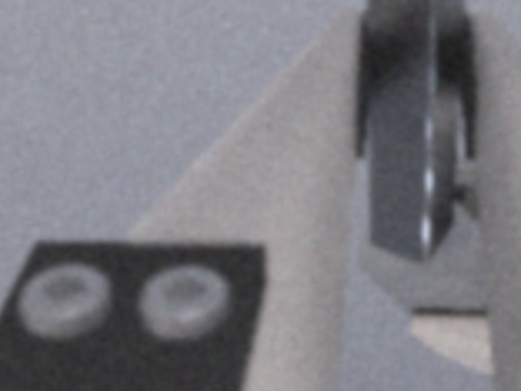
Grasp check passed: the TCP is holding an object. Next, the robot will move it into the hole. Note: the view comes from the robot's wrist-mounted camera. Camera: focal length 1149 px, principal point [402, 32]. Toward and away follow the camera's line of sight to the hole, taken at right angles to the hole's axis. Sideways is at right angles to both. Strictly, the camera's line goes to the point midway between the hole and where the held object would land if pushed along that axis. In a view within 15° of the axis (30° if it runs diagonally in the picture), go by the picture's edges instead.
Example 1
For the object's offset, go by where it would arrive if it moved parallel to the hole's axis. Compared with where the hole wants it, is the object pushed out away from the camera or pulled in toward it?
Pulled in
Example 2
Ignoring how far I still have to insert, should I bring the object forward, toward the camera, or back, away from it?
I should bring it back.
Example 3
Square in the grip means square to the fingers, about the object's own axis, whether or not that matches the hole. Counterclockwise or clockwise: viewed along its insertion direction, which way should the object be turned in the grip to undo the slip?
It should be turned counterclockwise in the grip.
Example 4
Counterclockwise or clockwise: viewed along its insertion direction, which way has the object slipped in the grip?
It has slipped clockwise in the grip.
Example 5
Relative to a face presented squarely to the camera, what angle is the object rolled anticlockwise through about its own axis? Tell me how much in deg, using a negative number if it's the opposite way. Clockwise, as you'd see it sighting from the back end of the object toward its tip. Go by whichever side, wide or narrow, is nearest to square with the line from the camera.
-25
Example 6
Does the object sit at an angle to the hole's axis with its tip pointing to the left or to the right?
Left
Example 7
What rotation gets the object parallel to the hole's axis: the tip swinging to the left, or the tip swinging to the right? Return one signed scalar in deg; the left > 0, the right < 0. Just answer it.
-27
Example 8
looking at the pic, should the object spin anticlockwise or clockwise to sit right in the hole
anticlockwise
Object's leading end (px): [411, 233]
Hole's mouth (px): [429, 213]
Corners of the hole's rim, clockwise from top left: [407, 180], [469, 184], [451, 248], [389, 242]
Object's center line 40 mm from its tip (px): [416, 31]
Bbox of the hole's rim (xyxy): [389, 180, 469, 248]
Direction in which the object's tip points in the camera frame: [-0.01, 0.77, 0.64]
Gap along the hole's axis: 3.3 mm
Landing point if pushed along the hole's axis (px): [420, 242]
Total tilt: 27°
